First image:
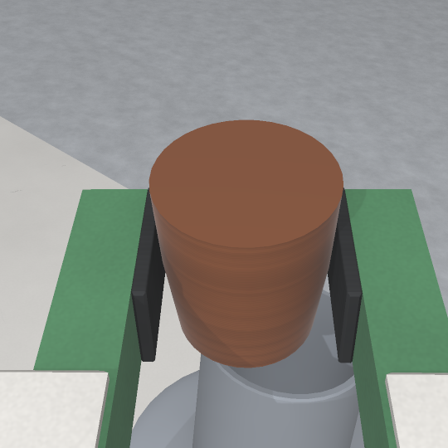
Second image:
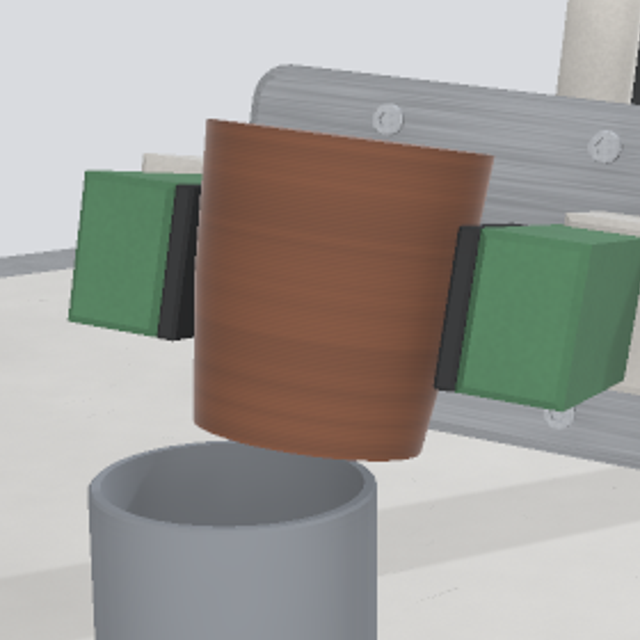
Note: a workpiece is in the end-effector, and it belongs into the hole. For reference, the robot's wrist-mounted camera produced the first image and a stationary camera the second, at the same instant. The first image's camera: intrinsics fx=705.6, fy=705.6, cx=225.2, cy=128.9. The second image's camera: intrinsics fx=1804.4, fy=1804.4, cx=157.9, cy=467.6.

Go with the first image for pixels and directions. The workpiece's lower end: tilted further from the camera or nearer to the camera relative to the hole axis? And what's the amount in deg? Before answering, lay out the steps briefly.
If it were straight, the workpiece would be seen about 49° from end-on
It's seen about 39° from end-on
Its back end leans 49 - 39 = 10° nearer to the camera, so its lower end points further from the camera
=> Further, 10 degrees
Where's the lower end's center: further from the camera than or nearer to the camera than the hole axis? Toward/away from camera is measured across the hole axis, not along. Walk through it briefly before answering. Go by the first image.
The first image: lower end at (246, 309), hole at (287, 332)
The second image: lower end at (306, 434), hole at (231, 481)
Let g be the gap along the axis, d the offset away from the first image's camera, and s the offset to the right in the first image
s ≈ -9.3 mm
In the first image it looks 3.0 mm out along the axis: 0.74 g + 0.68 d + 0.03 s = 3.0
In the second image it looks 5.5 mm out along the axis: 0.95 g - 0.27 d + 0.16 s = 5.5
Solving: g = 6.7 mm, d = -2.4 mm
=> Nearer
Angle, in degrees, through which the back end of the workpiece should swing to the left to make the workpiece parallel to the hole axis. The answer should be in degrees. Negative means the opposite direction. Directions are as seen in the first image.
-4
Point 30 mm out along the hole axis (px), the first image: (306, 216)
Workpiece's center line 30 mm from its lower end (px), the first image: (245, 202)
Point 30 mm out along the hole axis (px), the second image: (226, 243)
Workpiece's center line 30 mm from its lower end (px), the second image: (342, 188)
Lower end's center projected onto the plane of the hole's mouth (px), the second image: (307, 486)
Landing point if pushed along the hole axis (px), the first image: (243, 333)
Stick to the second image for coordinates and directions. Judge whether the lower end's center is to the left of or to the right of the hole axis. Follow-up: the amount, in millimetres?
Right, 9.3 mm
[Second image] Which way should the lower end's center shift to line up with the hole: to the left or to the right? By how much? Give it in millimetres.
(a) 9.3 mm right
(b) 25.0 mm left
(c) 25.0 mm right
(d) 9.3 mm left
d
